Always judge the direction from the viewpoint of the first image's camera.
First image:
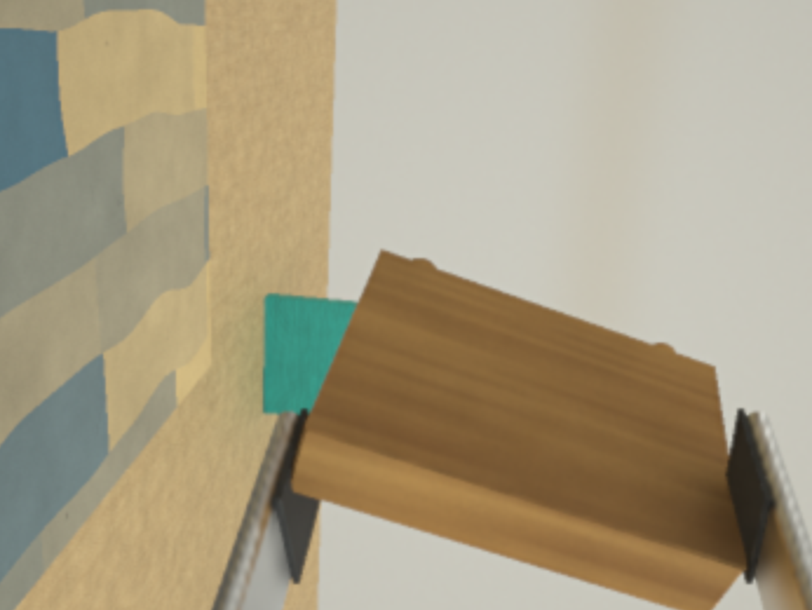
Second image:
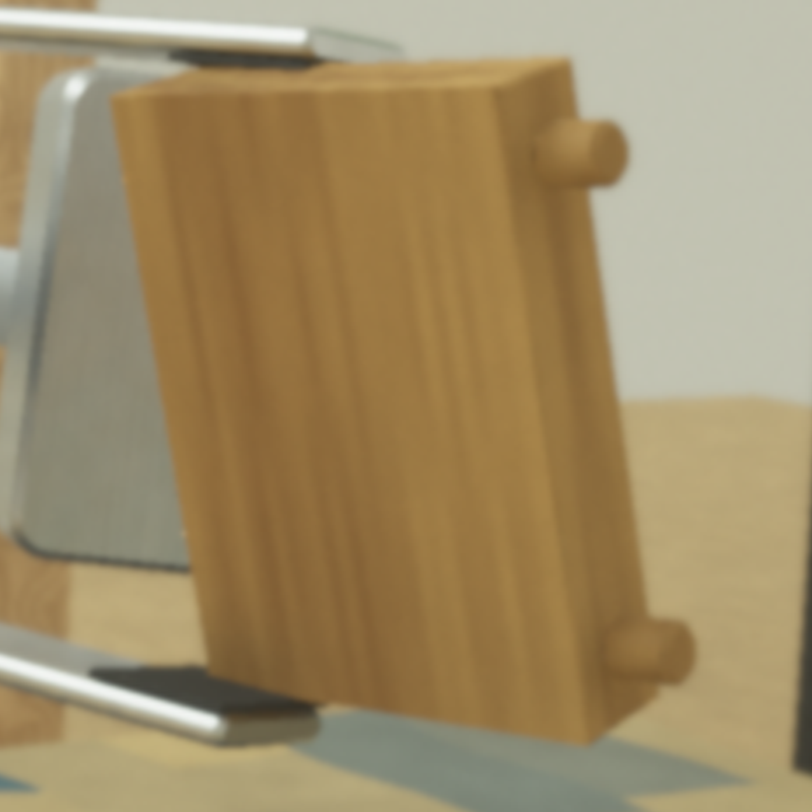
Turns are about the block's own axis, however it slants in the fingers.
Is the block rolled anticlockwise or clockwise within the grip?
Clockwise
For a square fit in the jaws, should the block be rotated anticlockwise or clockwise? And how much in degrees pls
Anticlockwise, 20°
